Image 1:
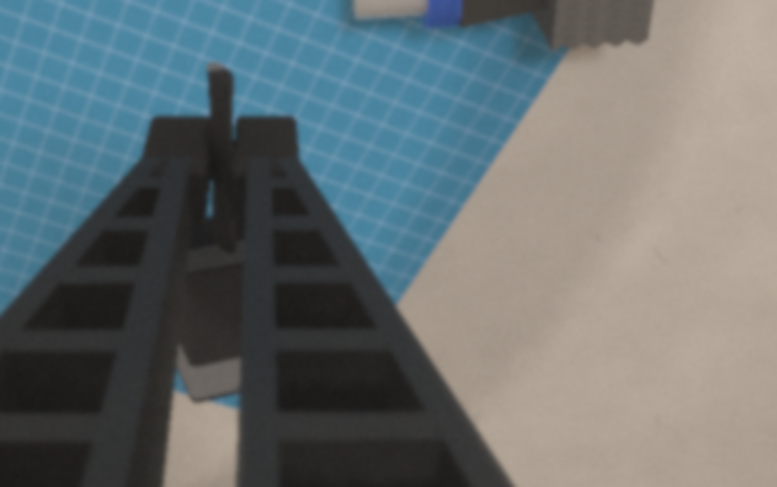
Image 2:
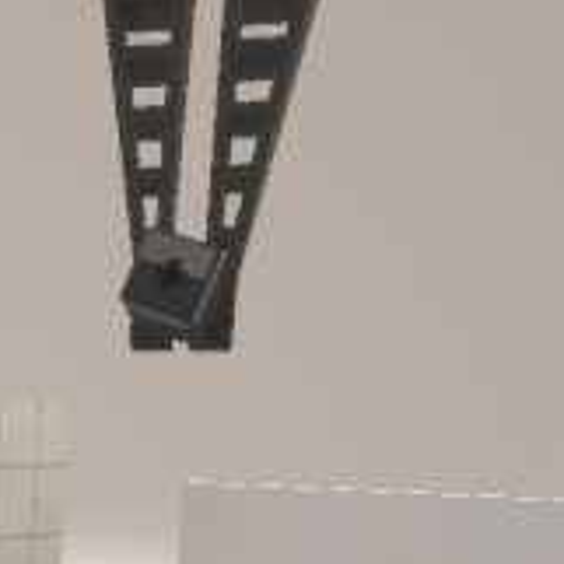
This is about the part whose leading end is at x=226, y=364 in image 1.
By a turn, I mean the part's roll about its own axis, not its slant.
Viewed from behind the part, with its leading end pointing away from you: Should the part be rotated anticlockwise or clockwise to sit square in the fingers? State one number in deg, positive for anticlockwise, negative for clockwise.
-19.1
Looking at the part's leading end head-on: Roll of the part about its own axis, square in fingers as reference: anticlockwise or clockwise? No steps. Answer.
Clockwise
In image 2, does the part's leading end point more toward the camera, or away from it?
Toward
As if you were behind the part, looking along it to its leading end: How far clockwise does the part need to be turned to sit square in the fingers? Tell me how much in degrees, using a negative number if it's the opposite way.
+19.1
